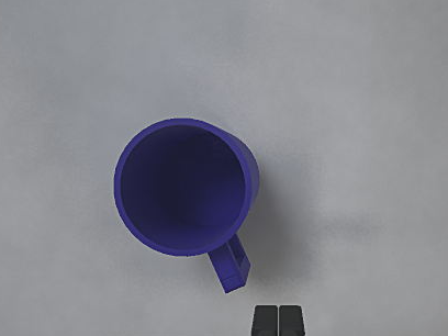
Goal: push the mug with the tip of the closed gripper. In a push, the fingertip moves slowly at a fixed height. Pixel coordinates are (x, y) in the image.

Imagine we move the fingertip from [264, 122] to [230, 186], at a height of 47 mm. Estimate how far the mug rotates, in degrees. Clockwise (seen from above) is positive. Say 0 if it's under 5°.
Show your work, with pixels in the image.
In the image, it goes mostly down.
The center of mass is at [203, 191]. Projected to the push's height, it's at [198, 193].
The push's line passes right of the center of mass.
Pushing down, right of the center of mass, turns it clockwise.
Answer: 18
